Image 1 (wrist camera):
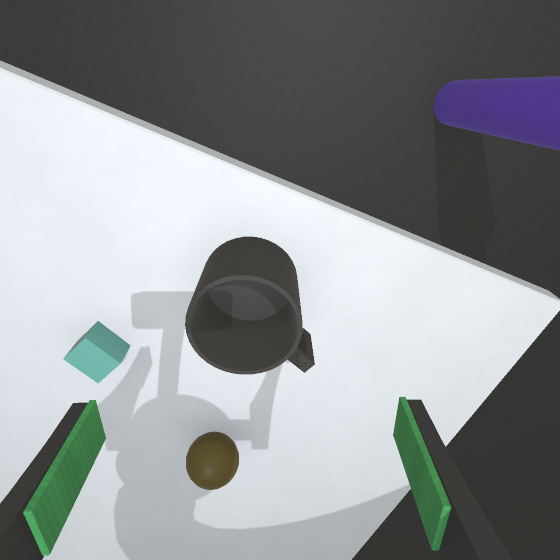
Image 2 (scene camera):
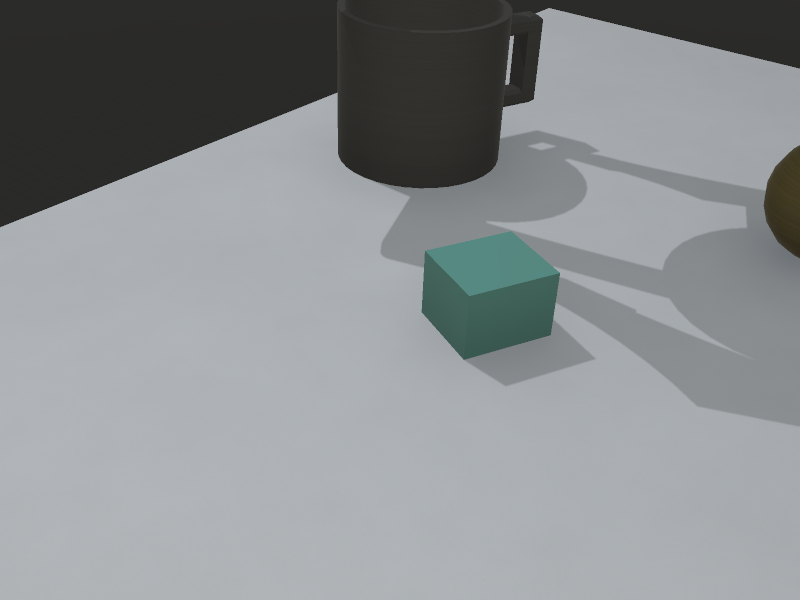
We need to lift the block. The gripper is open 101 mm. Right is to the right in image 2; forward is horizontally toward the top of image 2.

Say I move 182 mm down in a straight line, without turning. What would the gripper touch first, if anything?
Nothing
